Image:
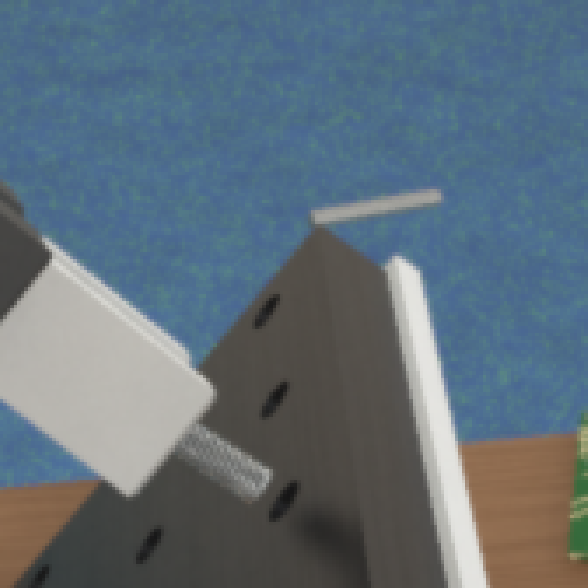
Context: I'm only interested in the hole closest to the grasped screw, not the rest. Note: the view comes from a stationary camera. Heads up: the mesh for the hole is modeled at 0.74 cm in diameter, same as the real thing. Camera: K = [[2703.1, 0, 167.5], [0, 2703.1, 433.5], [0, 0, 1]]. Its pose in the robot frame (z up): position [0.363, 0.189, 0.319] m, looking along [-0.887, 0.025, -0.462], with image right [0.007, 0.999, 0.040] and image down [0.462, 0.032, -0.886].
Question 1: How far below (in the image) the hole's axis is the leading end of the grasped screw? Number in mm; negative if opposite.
0.2
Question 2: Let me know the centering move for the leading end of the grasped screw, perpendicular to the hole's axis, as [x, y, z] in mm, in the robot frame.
[0.4, 0.2, 0.3]
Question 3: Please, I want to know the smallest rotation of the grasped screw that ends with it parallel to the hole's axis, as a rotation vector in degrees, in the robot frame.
[-1, 1, 2]
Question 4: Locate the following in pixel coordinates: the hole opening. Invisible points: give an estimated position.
(284, 501)
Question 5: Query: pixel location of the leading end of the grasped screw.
(259, 486)
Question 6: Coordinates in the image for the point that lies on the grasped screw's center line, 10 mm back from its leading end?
(206, 451)
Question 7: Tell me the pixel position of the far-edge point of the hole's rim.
(277, 496)
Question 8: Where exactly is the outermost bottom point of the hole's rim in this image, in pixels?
(270, 521)
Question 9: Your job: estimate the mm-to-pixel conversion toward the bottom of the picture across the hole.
6.6
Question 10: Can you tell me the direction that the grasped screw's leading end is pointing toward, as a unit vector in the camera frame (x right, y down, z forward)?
[0.81, 0.54, 0.24]
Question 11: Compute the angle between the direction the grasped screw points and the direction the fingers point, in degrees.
5
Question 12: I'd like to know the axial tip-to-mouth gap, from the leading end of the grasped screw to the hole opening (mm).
4.3
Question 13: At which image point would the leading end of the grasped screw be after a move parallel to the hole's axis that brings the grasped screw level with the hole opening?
(282, 501)
